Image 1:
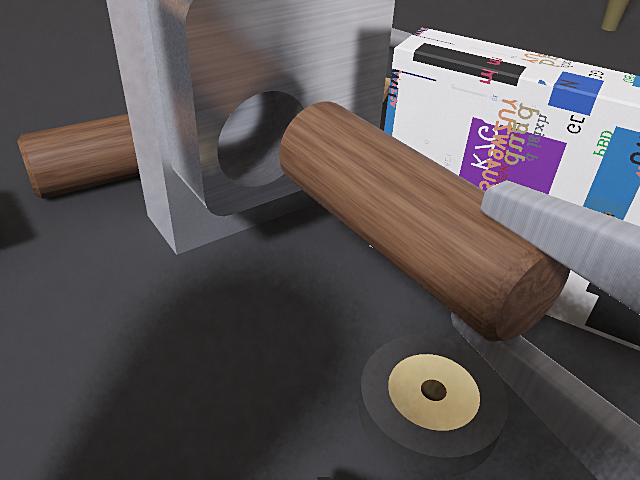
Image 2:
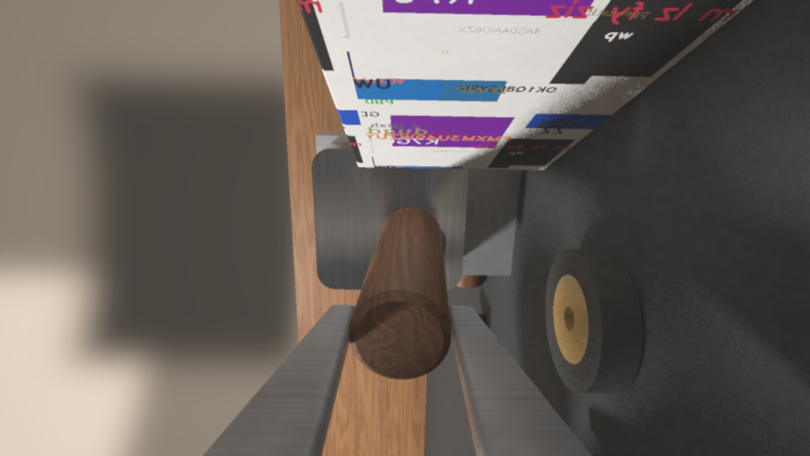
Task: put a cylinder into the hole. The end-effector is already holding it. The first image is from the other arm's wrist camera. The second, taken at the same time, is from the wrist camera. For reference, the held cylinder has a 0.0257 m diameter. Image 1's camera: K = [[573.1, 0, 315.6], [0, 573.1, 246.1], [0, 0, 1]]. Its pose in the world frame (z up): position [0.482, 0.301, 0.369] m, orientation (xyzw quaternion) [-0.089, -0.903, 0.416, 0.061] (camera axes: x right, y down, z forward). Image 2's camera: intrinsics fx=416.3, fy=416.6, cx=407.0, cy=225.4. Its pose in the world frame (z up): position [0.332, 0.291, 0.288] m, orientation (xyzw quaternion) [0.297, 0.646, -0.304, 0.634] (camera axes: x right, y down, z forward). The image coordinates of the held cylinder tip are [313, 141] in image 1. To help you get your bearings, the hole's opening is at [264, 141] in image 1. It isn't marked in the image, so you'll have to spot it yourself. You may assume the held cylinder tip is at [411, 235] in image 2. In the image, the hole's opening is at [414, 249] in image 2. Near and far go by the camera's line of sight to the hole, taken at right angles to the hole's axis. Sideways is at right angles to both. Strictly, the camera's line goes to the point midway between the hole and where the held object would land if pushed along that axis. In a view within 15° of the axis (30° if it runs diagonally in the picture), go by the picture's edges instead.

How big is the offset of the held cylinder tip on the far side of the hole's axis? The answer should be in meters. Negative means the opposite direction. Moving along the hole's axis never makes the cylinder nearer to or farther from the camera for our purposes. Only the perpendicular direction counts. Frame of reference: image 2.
-0.0105

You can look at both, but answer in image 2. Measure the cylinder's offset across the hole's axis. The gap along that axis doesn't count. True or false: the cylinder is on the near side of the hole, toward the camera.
True

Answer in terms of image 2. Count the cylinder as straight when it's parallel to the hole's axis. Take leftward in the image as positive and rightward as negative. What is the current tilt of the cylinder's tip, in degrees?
-3°

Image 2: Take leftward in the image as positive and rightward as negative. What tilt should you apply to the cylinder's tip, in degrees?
3°
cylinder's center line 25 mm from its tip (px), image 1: [366, 178]
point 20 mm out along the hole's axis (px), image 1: [301, 172]
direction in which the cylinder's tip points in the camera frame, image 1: [-0.56, -0.51, 0.65]
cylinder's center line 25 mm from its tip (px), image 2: [408, 256]
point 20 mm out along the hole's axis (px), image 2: [415, 266]
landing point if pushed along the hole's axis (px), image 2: [411, 227]
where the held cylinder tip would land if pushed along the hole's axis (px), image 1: [294, 126]
